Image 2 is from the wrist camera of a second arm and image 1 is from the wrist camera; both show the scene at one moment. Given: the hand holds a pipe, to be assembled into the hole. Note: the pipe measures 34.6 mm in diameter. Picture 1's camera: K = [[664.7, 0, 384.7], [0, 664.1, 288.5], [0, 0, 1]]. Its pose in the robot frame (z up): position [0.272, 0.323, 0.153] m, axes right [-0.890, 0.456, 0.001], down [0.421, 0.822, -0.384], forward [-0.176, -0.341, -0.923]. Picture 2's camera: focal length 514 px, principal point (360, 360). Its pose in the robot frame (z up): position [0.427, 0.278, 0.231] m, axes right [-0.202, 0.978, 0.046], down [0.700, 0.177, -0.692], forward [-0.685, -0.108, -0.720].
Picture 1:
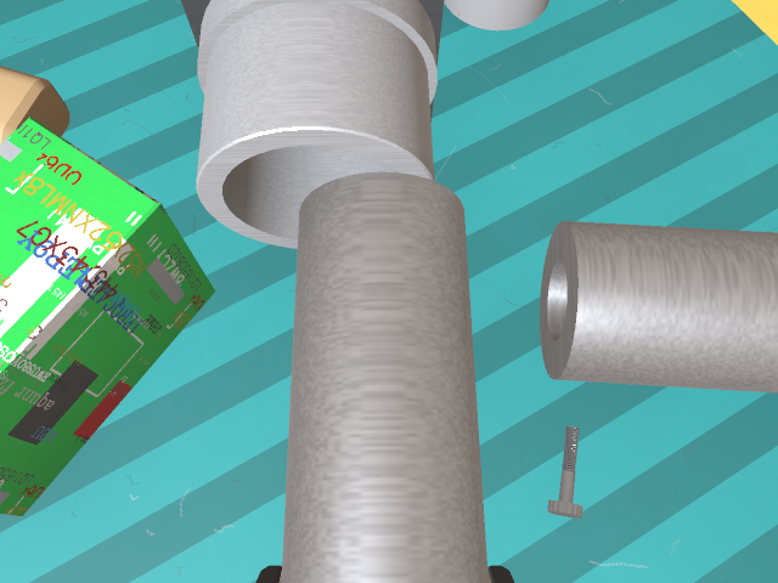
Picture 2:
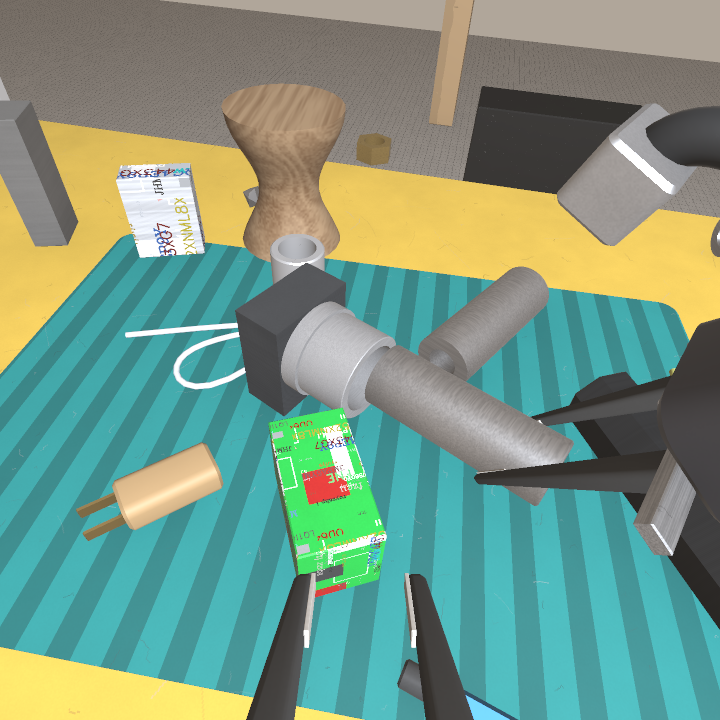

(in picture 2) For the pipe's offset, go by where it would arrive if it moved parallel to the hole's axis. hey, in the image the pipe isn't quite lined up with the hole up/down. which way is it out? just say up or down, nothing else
up
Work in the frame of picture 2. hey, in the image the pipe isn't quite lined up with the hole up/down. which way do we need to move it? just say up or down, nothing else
down
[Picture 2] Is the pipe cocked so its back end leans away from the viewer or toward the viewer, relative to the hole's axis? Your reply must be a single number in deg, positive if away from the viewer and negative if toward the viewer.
-1
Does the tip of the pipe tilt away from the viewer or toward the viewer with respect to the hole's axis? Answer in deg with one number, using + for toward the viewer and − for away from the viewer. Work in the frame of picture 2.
-1
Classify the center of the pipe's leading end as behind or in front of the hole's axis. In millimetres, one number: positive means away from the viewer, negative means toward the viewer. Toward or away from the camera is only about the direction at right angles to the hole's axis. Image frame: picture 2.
14
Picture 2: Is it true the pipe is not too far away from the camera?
No
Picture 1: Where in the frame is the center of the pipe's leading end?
(381, 217)
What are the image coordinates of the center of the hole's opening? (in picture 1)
(317, 199)
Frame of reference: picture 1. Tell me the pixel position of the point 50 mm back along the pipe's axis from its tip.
(383, 459)
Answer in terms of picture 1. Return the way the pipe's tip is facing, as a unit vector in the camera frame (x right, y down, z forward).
[-0.01, -0.92, 0.40]
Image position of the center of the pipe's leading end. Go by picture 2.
(384, 374)
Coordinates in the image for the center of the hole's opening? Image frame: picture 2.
(370, 378)
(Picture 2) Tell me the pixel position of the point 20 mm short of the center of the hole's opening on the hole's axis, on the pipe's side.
(402, 397)
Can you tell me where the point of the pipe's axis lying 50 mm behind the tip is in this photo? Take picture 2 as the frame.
(466, 422)
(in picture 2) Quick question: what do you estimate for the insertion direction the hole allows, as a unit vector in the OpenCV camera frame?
[-0.79, -0.46, 0.39]
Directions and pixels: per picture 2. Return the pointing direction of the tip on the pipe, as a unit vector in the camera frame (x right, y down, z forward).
[-0.78, -0.46, 0.41]
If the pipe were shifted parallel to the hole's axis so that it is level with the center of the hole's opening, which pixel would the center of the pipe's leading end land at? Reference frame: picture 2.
(383, 373)
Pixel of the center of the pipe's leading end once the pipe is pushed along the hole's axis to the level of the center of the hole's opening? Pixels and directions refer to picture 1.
(381, 215)
